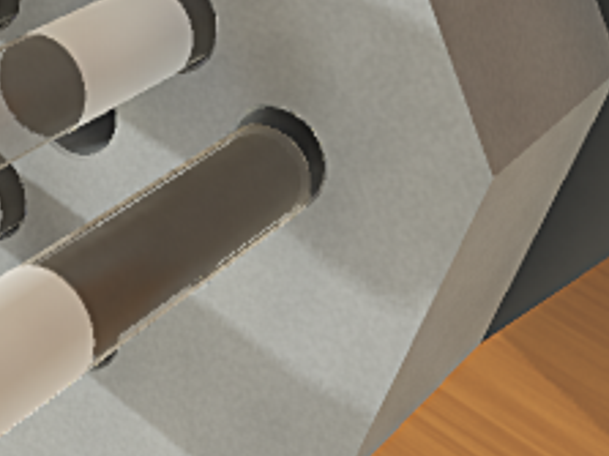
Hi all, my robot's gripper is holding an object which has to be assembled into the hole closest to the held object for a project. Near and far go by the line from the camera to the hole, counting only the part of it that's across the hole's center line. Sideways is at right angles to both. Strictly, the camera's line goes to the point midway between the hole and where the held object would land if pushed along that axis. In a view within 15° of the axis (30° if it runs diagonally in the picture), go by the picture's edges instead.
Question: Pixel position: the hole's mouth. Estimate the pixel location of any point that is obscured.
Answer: (275, 158)
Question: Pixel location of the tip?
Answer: (268, 170)
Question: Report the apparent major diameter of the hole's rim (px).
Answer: 106 px
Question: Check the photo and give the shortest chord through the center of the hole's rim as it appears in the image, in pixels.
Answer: 84 px
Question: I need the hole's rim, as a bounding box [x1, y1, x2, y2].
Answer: [231, 108, 322, 207]
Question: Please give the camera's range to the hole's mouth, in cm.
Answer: 21.2 cm
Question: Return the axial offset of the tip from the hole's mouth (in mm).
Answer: 6.4 mm
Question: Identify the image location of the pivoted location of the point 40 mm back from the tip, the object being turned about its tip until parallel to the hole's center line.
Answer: (58, 314)
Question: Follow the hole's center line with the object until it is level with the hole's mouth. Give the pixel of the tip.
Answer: (296, 151)
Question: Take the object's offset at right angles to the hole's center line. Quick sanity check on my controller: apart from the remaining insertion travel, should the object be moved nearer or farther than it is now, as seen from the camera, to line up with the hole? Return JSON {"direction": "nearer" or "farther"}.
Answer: {"direction": "farther"}
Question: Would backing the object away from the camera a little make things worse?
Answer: No
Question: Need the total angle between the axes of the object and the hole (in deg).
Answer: 0 deg
